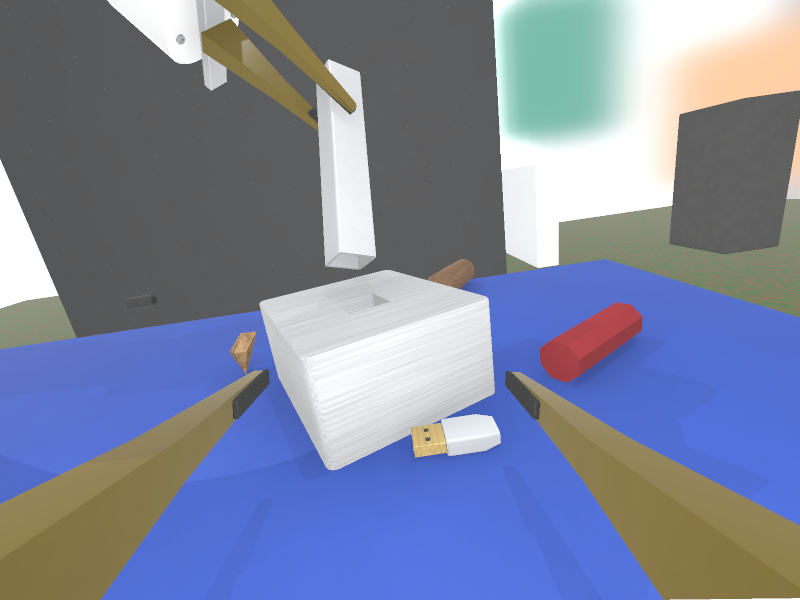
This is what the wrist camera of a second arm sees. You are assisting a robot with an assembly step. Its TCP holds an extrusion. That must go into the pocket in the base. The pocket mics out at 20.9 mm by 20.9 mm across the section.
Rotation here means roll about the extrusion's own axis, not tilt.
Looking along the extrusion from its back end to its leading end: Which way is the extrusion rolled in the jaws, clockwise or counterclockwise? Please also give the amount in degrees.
counterclockwise, 8.4°
